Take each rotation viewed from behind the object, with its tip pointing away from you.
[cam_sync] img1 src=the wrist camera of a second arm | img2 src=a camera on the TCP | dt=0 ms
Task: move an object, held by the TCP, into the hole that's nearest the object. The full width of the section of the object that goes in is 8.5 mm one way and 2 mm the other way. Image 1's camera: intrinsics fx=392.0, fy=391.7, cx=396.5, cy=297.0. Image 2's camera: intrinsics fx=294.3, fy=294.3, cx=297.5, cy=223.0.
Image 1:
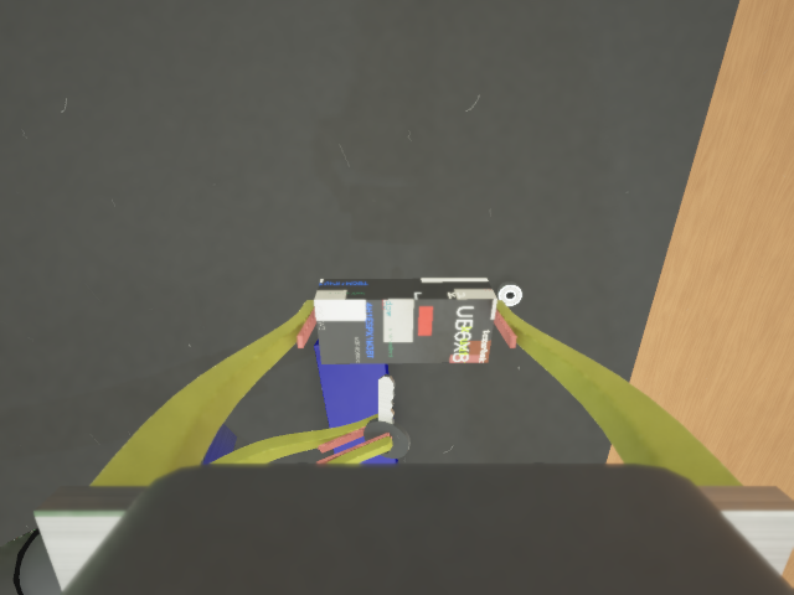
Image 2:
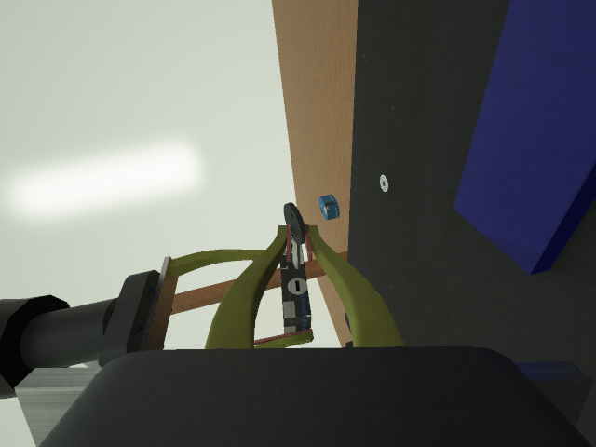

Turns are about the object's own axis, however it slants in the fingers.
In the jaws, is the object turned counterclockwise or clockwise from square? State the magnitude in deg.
counterclockwise, 25°
